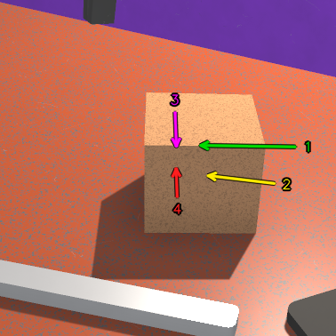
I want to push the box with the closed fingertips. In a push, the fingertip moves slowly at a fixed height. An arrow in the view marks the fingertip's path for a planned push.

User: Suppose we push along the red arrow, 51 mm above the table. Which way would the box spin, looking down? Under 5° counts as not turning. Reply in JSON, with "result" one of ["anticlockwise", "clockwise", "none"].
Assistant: {"result": "clockwise"}
